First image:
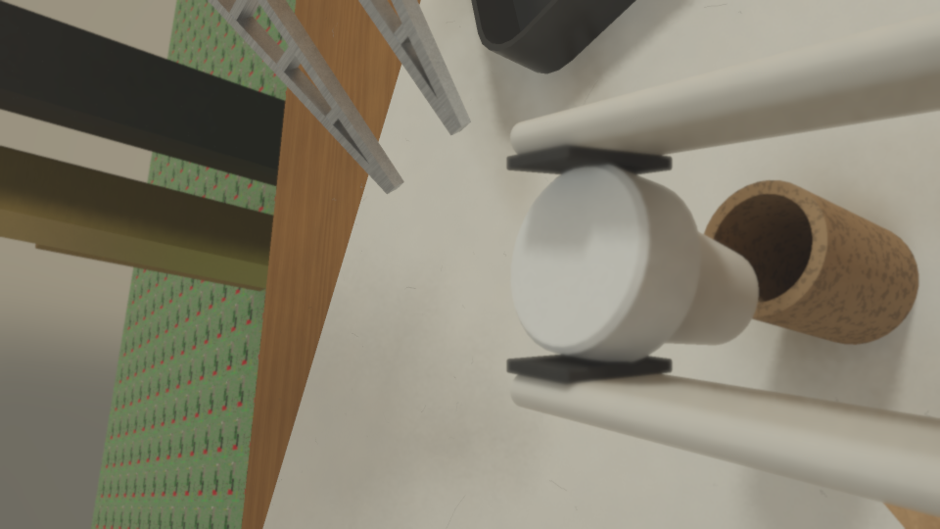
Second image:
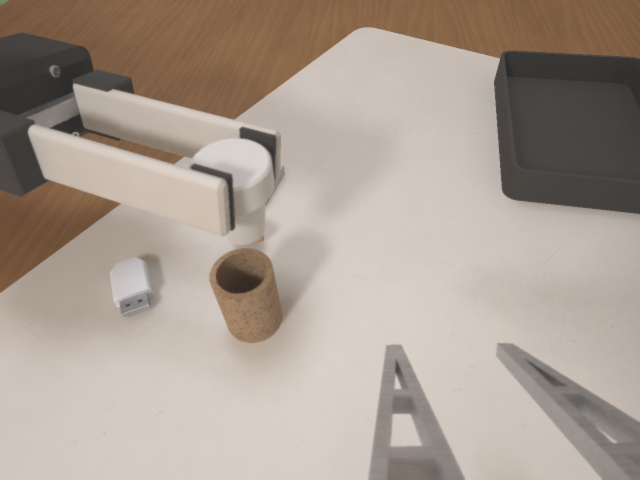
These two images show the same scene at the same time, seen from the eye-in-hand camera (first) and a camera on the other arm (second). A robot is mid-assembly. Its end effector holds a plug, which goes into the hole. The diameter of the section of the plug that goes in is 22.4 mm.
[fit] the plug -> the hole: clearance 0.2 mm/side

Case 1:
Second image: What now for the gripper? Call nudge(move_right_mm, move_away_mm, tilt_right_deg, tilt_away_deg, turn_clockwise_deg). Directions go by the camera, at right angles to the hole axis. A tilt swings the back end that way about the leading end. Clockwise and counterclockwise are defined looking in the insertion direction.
nudge(-6.6, -11.2, -1, 1, 0)
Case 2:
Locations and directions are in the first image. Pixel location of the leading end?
(715, 297)
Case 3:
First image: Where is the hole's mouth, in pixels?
(758, 247)
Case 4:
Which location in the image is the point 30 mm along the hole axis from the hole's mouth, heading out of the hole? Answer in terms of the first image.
(664, 212)
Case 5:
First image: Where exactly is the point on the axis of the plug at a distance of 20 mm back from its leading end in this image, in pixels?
(643, 276)
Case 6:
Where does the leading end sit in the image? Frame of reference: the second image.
(244, 229)
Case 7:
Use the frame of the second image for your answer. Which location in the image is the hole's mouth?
(241, 272)
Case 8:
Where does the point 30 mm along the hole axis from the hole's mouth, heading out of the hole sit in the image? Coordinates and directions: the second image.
(227, 227)
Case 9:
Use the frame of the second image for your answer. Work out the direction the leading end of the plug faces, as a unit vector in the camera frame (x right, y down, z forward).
[0.02, 0.65, 0.76]
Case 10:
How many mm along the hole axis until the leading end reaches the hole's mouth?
15 mm
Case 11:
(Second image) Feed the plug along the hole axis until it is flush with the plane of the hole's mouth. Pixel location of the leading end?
(250, 250)
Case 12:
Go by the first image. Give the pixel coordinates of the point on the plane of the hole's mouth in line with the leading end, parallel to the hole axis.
(760, 310)
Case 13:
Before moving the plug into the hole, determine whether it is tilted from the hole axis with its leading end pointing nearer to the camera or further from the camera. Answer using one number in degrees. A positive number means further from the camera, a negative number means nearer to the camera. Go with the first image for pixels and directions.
-1
